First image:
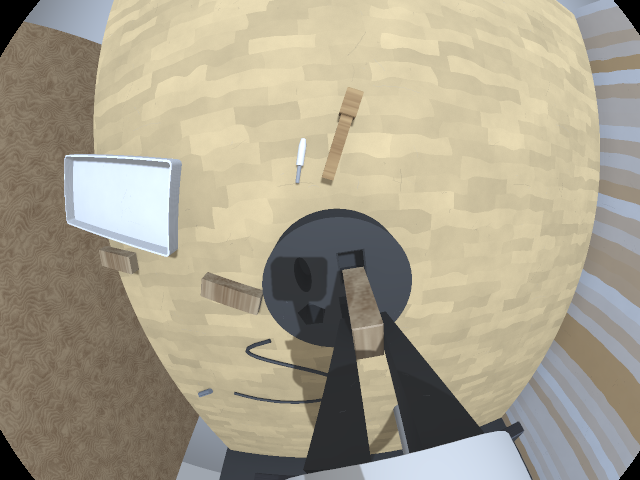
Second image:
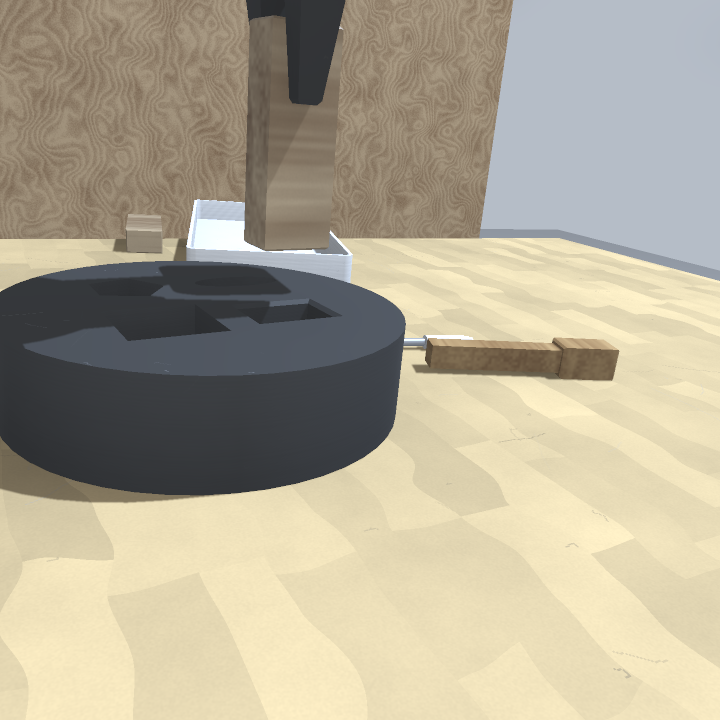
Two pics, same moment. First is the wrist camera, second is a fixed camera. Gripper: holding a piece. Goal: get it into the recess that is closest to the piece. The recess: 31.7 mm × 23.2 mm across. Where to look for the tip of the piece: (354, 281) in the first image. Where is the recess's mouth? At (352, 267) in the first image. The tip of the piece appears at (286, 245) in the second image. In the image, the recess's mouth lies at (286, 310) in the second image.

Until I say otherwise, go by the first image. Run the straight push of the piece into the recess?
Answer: Yes. It's lined up and straight, so guide it straight in.
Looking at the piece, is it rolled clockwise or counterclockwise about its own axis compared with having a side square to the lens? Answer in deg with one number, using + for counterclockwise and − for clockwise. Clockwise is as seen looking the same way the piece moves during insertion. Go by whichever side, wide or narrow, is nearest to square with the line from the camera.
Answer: -6
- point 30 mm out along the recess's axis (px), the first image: (356, 283)
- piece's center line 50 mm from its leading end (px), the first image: (363, 317)
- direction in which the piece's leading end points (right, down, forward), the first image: [-0.01, -0.33, 0.94]
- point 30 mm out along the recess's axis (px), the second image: (290, 231)
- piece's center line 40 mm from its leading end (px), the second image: (291, 132)
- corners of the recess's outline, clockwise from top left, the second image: (235, 305), (308, 299), (337, 315), (261, 322)
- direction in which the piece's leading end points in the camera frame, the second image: [-0.08, 0.94, 0.34]
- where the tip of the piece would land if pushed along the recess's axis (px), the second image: (283, 309)
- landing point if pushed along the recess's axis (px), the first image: (351, 269)
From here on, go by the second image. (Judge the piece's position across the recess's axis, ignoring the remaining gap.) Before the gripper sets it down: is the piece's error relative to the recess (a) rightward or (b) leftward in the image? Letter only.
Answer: b
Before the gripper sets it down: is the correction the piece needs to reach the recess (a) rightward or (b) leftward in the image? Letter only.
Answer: a
